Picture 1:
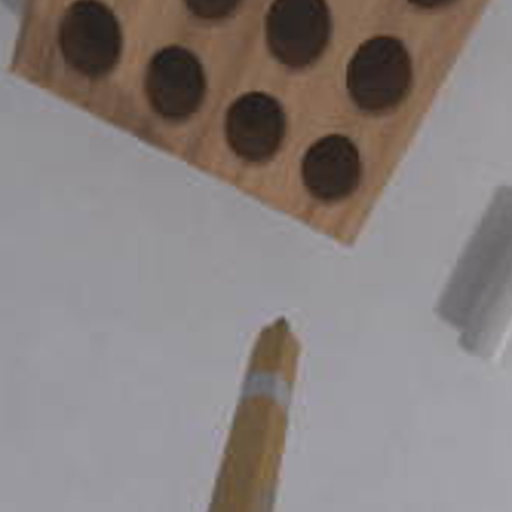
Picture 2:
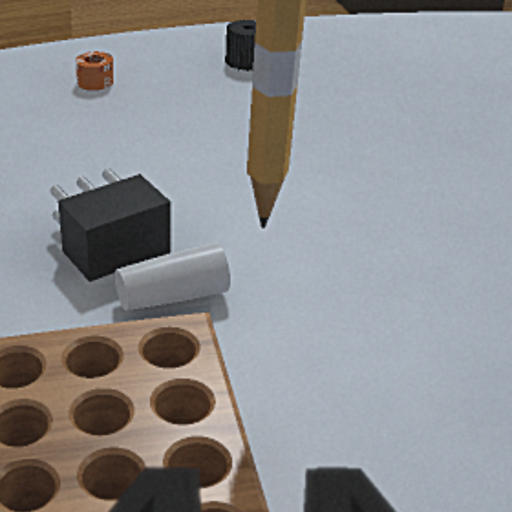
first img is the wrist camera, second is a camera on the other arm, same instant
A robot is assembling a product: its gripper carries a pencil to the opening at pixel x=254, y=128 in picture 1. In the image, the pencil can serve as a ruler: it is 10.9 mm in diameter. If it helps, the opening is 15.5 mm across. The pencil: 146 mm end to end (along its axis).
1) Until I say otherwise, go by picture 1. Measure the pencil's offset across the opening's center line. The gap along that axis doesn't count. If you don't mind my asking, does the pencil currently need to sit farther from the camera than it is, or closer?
closer

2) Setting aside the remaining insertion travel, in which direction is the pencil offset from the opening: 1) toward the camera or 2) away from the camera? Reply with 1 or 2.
2

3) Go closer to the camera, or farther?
Closer.

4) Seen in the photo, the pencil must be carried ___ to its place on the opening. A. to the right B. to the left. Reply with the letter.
B

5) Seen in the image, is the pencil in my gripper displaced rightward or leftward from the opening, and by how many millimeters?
Rightward, 8 mm

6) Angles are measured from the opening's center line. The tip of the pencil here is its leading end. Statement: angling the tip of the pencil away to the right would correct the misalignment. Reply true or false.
false

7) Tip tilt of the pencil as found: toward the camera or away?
As found, the tip is tilted 4° away from the camera.

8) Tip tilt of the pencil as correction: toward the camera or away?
As correction, the tip should be tilted 4° toward the camera.
